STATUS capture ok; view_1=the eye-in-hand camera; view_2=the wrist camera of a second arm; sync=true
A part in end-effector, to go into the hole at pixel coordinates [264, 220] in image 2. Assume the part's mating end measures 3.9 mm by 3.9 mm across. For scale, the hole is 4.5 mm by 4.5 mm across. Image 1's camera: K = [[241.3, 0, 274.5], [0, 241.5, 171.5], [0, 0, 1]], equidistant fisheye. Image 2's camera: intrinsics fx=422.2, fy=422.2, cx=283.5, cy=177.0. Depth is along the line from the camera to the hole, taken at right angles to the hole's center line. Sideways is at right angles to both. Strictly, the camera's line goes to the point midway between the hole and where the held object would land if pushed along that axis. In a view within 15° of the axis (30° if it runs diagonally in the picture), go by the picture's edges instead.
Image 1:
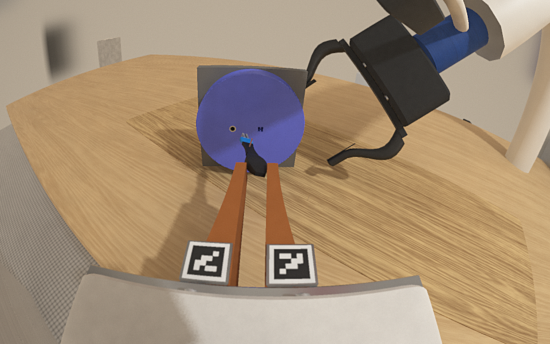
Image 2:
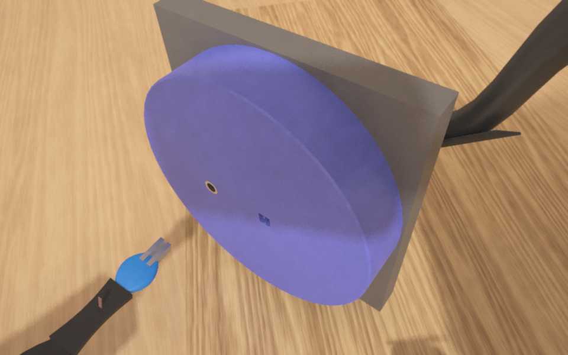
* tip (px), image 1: [243, 135]
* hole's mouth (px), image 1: [260, 129]
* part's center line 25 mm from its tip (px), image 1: [249, 148]
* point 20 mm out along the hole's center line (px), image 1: [261, 140]
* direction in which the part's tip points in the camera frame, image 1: [-0.25, -0.46, 0.85]
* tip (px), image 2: [165, 244]
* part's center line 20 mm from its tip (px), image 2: [113, 295]
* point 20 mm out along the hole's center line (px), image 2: [222, 264]
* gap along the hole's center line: 27.4 mm
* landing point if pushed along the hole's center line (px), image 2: [228, 186]
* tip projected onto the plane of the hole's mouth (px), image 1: [244, 121]
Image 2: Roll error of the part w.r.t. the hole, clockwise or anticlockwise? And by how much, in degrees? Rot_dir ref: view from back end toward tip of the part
Can't tell exactly from this view: somewhere between 23° clockwise and 12° anticlockwise. I'd look again from closer, or from another side.
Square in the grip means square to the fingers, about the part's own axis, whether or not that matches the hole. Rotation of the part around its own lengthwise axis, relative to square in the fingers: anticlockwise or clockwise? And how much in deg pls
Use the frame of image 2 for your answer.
Unclear from this view: probably between 49° clockwise and 14° clockwise. A closer look or another angle would help.
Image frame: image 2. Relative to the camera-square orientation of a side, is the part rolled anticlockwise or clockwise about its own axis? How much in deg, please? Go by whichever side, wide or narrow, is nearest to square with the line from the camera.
Hard to tell from this view: probably between 12° clockwise and 23° anticlockwise. A closer look or another angle would help.
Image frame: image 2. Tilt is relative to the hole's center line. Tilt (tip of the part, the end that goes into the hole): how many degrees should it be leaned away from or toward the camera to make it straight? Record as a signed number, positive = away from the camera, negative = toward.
-11°
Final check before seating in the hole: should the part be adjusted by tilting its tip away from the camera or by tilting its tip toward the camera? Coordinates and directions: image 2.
It should be adjusted by tilting its tip 11° toward the camera.
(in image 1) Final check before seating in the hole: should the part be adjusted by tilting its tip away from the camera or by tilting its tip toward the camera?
It should be adjusted by tilting its tip 7° toward the camera.
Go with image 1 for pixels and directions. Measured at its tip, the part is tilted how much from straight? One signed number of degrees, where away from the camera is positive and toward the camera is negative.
+7°
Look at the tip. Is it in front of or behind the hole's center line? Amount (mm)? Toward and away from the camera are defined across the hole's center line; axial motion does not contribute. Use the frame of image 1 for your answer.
8.6 mm in front
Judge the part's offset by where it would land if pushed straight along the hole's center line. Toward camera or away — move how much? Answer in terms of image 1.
8.6 mm away from the camera.
